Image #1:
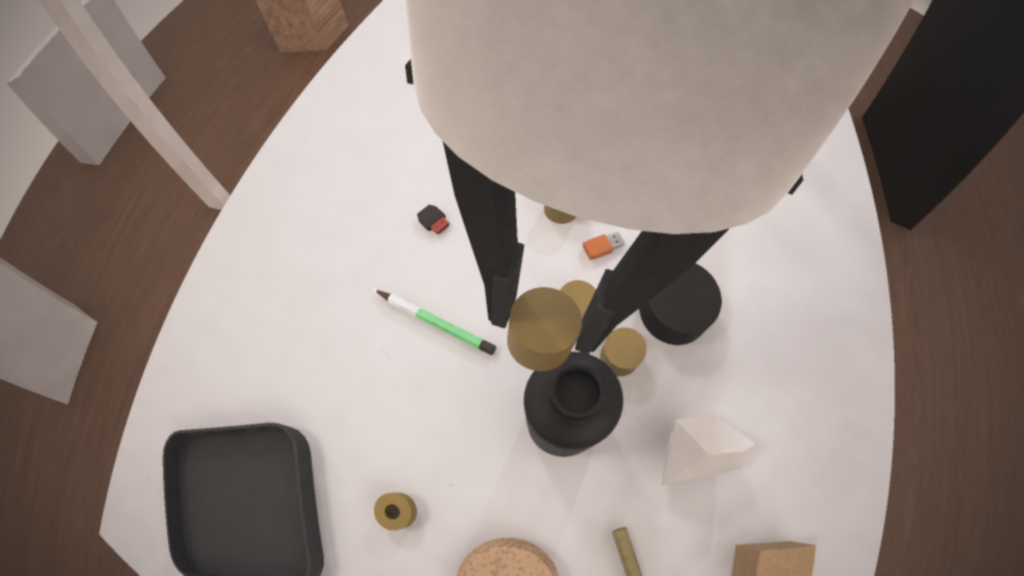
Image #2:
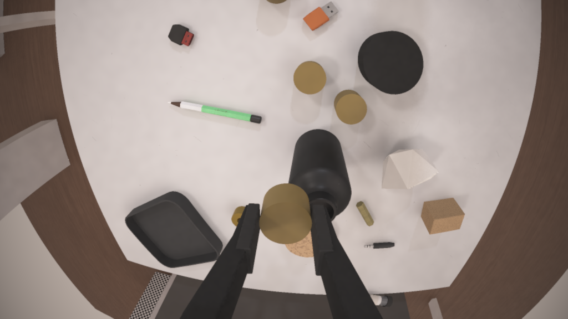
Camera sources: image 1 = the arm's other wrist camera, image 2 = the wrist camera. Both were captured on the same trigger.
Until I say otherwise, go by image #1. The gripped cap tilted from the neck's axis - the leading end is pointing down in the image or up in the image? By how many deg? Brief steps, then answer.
Leading end at [539, 340]
20 mm back along its center line: [545, 321]
If it were straight, that would be at [539, 325]
The difference has a component of 3.5 px up in the image
At about 2.33 px/mm, that's 3.5 / 2.33 = 1.5 mm
Its tail end leans asin(1.5 / 20) = 4° that way, so its leading end points down in the image
Final answer: 4 degrees down
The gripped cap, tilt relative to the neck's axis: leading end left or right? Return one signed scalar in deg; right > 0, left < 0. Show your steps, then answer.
Leading end at [539, 340]
20 mm back along its center line: [545, 321]
If it were straight, that would be at [539, 325]
The difference has a component of 5.8 px right
At about 2.48 px/mm, that's 5.8 / 2.48 = 2.3 mm
Its tail end leans asin(2.3 / 20) = 7° that way, so its leading end points left
Final answer: -7
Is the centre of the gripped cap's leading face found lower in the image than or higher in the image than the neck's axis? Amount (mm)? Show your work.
Leading end at [539, 340], neck at [577, 391]
Gap along the axis ≈ 11.6 mm
Pushed straight on, it lands at [539, 347]
Its miss has a component of 44.3 px up in the image
Scale that way ≈ 2.09 px/mm
Offset = 44.3 / 2.09 = 21.2 mm
Final answer: 21.2 mm higher
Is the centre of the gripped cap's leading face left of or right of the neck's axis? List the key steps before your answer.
Leading end at [539, 340], neck at [577, 391]
Gap along the axis ≈ 11.6 mm
Pushed straight on, it lands at [539, 347]
Its miss has a component of 37.1 px left
Scale that way ≈ 2.16 px/mm
Offset = 37.1 / 2.16 = 17.2 mm
Final answer: left
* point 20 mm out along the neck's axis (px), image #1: [582, 381]
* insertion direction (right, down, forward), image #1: [0.05, 0.42, 0.91]
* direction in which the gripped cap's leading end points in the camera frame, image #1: [-0.06, 0.48, 0.87]
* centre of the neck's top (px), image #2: [319, 212]
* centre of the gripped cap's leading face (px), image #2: [286, 203]
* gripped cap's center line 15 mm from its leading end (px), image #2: [285, 216]
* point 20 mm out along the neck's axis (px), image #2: [319, 232]
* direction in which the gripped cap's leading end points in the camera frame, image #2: [0.02, -0.35, 0.93]
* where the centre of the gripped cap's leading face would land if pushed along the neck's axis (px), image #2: [287, 193]
